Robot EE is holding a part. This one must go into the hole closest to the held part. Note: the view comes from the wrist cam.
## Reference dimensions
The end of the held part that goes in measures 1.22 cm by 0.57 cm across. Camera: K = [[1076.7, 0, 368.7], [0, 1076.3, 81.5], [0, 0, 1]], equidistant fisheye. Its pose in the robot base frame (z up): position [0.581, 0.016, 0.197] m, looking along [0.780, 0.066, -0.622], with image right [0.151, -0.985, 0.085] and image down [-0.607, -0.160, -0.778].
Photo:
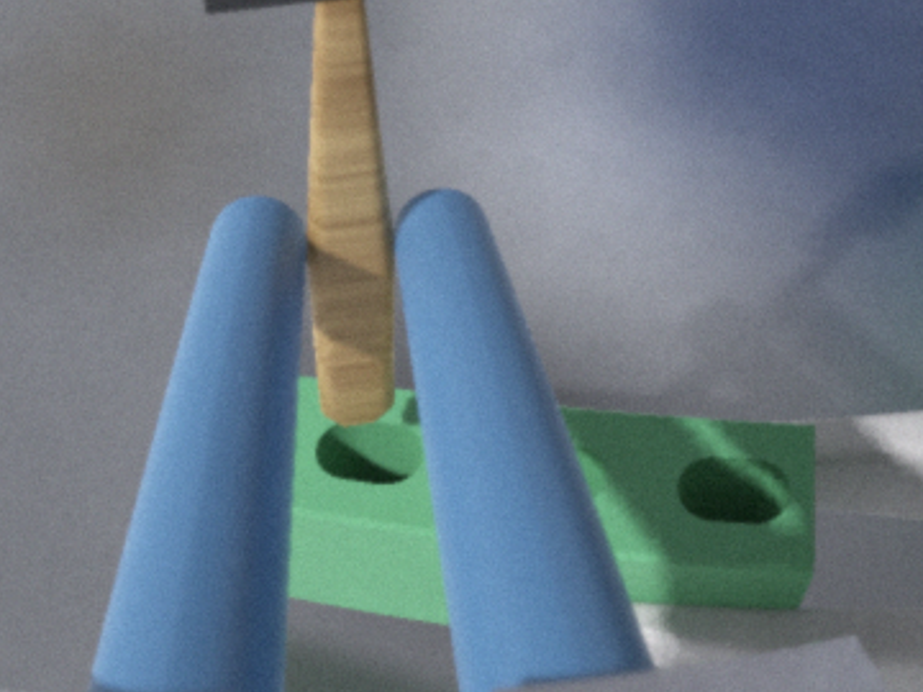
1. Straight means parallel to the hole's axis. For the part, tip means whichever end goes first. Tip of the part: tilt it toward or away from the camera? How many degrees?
Toward, 3°
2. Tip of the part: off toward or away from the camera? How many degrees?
Away, 3°
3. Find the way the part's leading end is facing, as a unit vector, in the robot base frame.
[0.02, -0.10, -0.99]
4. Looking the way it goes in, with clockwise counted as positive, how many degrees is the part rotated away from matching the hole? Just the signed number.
-25
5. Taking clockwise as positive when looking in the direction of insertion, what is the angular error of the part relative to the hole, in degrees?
-25°
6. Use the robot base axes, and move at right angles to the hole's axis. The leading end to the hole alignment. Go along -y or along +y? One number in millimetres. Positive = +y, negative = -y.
0.7
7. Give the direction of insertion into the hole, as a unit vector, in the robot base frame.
[0.00, -0.22, -0.98]
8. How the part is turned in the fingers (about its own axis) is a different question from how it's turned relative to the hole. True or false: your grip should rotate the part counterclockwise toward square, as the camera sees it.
False
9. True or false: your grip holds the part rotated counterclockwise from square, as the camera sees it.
True
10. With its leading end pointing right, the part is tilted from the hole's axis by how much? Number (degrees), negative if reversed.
-6
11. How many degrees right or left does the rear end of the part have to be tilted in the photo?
6° left.
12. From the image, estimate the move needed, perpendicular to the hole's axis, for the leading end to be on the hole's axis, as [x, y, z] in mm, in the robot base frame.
[2.9, 0.7, -0.2]
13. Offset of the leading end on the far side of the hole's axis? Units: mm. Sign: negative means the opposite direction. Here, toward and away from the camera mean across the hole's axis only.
-3.0
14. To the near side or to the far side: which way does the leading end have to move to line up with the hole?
far side
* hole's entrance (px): [369, 451]
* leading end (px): [358, 416]
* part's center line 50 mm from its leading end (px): [348, 205]
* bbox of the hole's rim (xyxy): [315, 419, 423, 484]
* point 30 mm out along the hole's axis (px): [343, 347]
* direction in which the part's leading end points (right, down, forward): [0.02, 0.78, 0.63]
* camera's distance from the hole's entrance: 19.5 cm
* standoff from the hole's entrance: 15.3 mm
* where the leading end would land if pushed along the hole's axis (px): [370, 465]
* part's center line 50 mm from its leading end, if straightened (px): [304, 197]
